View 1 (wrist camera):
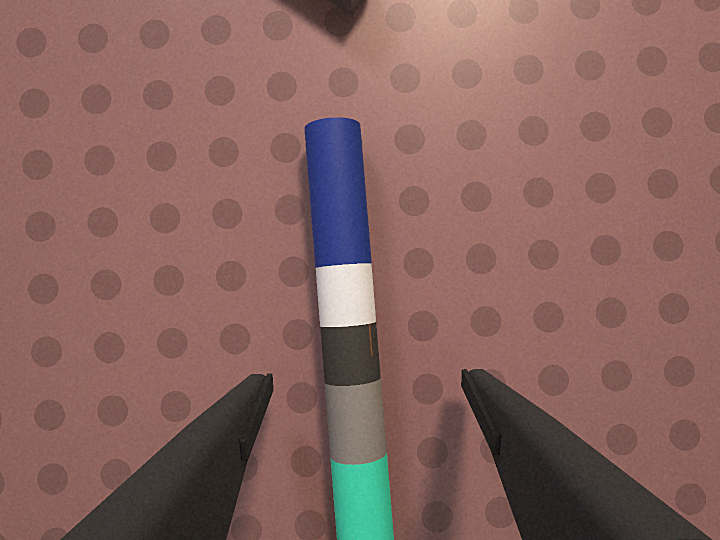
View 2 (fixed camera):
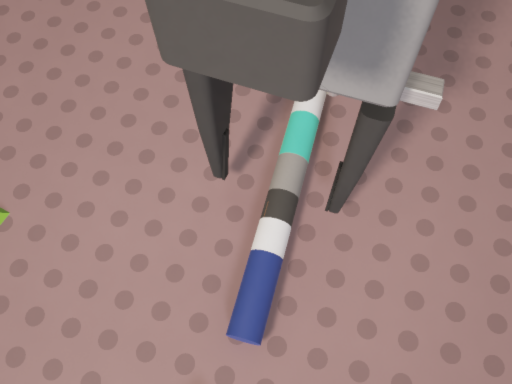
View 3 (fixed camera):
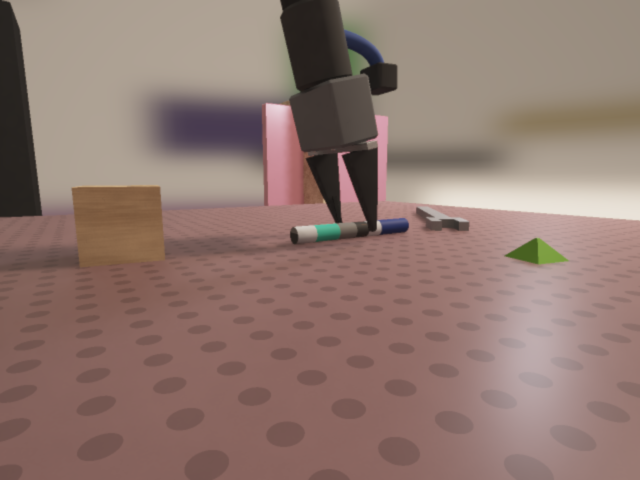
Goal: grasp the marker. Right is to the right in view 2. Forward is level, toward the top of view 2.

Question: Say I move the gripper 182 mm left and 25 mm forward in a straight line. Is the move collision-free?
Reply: No
